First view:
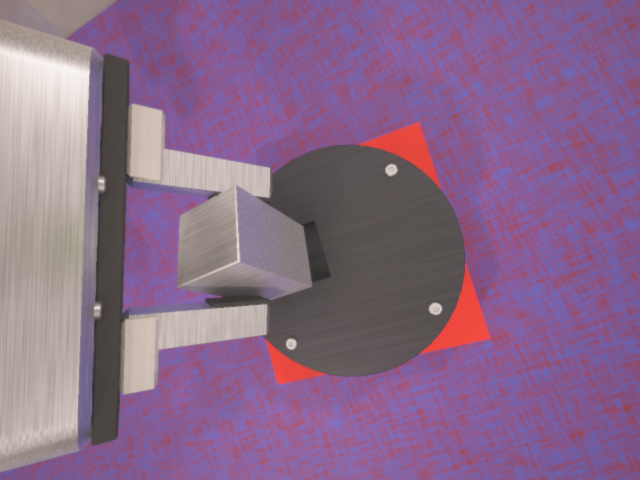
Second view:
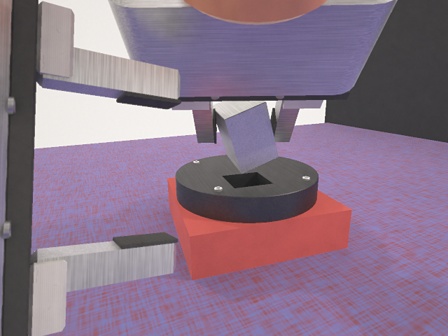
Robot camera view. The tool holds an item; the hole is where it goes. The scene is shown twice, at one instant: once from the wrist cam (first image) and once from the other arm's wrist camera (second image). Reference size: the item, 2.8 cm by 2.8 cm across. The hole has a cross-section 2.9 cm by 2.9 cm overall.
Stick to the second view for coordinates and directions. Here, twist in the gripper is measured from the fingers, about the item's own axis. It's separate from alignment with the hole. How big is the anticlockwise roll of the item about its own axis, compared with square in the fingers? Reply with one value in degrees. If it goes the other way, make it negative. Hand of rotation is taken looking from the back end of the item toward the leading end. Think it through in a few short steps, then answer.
Across its leading end, its midline runs from (234, 164) to (269, 148)
Square in the fingers, that would run from (233, 161) to (271, 152)
So it's rolled about 21° anticlockwise
Answer: +21
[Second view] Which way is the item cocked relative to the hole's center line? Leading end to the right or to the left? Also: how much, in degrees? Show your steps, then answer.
Leading end at (251, 156)
30 mm back along its center line: (241, 120)
If it were straight, that would be at (252, 114)
The difference has a component of 10.7 px to the left
At about 1.49 px/mm, that's 10.7 / 1.49 = 7.2 mm
Its back end leans asin(7.2 / 30) = 14° that way, so its leading end points to the right
Answer: 14 degrees right
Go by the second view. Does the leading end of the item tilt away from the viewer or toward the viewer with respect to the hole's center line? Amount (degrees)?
20 degrees away
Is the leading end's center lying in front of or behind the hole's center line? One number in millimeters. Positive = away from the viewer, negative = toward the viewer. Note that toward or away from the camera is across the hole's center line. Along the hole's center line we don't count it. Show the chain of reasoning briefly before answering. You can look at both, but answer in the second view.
The second view: leading end at (251, 156), hole at (246, 179)
The first view: leading end at (281, 265), hole at (295, 256)
Let g be the gap along the axis, d the offset away from the second view's camera, and s the offset to the right in the second view
s ≈ 3.7 mm
In the second view it looks 16.3 mm out along the axis: 0.95 g + 0.32 d = 16.3
In the first view it looks 6.4 mm out along the axis: 0.3 g - 0.95 d + 0.13 s = 6.4
Solving: g = 17.4 mm, d = -0.7 mm
Answer: -0.7
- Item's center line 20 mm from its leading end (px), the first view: (250, 253)
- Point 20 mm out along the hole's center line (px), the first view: (282, 257)
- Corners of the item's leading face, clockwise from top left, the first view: (255, 247), (303, 226), (312, 286), (259, 303)
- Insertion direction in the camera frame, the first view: [0.22, 0.02, 0.98]
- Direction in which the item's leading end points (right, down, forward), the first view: [0.50, 0.28, 0.82]
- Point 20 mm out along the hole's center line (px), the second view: (246, 153)
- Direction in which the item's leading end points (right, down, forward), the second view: [0.27, 0.79, 0.56]
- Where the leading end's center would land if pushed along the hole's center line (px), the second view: (251, 179)
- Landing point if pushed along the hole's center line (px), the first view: (293, 263)
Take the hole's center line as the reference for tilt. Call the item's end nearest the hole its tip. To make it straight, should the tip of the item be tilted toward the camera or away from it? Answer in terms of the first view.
The tip should be tilted 17° away from the camera.
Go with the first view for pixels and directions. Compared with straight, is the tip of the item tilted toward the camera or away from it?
The tip is tilted 17° toward the camera.
